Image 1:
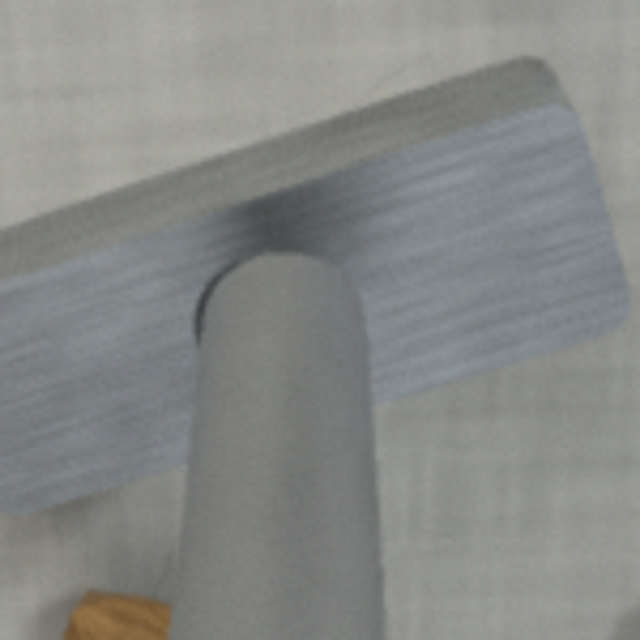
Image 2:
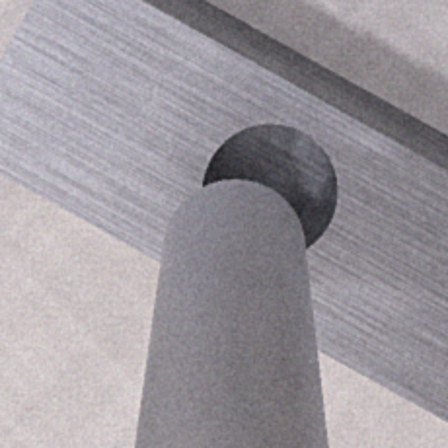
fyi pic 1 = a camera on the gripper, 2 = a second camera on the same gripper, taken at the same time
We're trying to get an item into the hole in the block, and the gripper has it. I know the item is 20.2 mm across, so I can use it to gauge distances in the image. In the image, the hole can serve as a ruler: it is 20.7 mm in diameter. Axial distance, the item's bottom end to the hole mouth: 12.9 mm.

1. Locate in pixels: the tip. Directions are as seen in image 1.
(284, 328)
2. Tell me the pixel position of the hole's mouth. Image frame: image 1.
(273, 324)
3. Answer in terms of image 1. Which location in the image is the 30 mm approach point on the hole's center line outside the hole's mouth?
(281, 437)
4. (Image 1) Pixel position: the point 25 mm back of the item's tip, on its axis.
(283, 429)
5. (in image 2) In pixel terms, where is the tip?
(234, 250)
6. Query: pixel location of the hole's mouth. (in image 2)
(270, 191)
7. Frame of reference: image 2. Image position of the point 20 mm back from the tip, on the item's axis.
(233, 325)
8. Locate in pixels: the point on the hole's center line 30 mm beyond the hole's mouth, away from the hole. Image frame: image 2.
(267, 284)
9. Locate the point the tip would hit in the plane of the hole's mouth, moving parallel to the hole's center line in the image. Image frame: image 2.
(237, 212)
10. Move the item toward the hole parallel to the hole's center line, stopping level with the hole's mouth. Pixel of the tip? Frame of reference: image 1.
(281, 284)
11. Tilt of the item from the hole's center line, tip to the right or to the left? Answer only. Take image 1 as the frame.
right
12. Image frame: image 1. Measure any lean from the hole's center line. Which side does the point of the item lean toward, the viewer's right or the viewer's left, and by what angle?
The viewer's right, 2°
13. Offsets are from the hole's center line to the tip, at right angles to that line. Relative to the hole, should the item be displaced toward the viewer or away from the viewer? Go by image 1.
Away from the viewer
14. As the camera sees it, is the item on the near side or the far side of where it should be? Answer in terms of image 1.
the near side
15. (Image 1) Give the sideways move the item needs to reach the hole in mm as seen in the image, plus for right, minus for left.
-1 mm
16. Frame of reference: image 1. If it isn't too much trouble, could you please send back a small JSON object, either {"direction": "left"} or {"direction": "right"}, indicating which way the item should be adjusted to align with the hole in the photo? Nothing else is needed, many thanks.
{"direction": "left"}
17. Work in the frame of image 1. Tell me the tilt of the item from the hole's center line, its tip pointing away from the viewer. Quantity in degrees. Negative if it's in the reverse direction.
0
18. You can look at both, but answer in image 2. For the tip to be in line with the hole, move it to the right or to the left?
right
